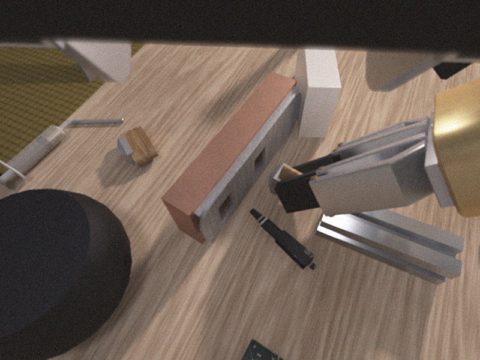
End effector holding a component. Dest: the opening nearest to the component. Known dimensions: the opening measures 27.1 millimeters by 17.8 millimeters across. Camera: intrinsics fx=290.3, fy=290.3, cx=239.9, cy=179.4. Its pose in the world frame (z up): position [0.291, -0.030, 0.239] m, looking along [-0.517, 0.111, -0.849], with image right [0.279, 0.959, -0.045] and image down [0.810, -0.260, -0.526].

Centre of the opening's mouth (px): (259, 162)
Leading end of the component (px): (272, 175)
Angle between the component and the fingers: 50 deg
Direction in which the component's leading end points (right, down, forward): [-0.83, -0.49, 0.26]
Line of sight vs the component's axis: 80 deg
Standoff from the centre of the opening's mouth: 16.1 mm
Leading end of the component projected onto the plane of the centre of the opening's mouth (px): (256, 167)

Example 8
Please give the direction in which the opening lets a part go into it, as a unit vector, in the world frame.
[-0.76, -0.65, 0.00]

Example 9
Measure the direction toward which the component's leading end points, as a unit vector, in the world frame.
[-0.77, -0.64, 0.07]

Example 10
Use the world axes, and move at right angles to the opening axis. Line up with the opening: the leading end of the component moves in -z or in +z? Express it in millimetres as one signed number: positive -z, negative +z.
0.4

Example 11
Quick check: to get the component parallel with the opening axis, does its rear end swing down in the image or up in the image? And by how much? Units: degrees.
3 deg up

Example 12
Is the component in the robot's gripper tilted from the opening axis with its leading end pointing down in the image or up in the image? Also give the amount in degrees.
3 deg up

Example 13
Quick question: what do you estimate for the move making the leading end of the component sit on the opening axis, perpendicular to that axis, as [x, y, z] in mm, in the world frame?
[-4.1, 4.8, -0.4]

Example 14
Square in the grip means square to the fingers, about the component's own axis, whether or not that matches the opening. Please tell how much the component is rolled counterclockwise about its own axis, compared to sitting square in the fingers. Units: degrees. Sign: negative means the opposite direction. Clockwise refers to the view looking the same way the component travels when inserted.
27

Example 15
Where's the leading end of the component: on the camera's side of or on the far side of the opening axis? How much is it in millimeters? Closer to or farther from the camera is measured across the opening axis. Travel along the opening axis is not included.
Can't tell exactly from this view: probably between 6.0 mm to the camera's side and 7.0 mm to the far side. I'd look again from closer, or from another side.

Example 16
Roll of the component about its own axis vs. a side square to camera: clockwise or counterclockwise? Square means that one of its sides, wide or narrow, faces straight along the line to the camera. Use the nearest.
Clockwise

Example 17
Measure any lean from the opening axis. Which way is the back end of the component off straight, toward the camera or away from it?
Away from the camera, by 3°.

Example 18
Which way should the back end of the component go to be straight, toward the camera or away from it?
Toward the camera, by 3°.
